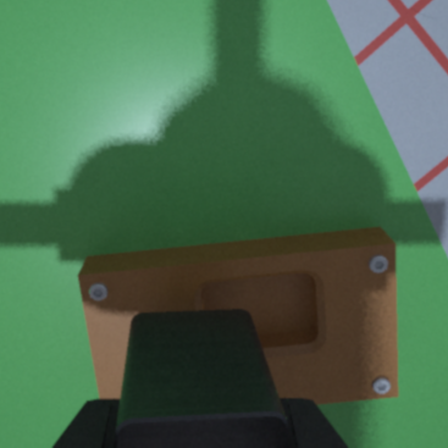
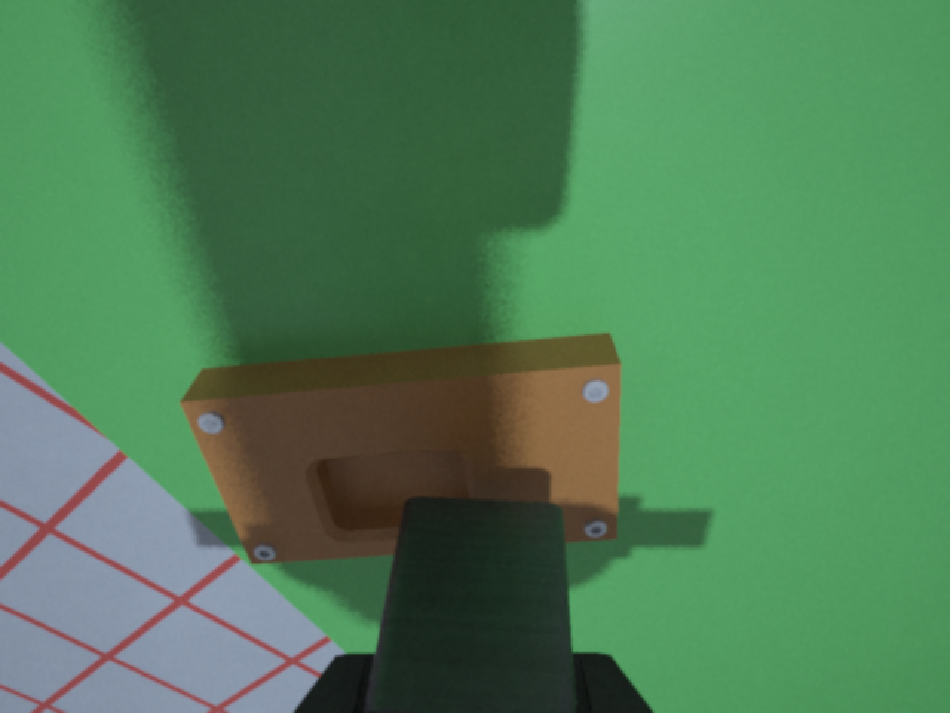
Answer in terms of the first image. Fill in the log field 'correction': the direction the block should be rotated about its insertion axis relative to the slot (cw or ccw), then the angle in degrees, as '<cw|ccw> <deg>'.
ccw 6
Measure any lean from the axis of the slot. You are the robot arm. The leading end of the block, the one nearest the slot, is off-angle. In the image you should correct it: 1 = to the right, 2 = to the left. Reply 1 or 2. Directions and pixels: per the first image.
1
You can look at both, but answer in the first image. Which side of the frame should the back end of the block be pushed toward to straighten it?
Left
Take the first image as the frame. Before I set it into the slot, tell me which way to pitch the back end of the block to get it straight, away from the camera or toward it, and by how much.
Away from the camera by 4°
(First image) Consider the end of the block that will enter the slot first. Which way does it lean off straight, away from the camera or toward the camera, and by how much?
Away from the camera, 4°
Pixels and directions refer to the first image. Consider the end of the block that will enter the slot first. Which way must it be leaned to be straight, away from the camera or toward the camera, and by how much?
Toward the camera, 4°
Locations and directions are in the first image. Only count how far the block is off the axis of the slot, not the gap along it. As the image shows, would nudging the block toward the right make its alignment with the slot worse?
No
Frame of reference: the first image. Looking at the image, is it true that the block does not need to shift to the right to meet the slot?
No
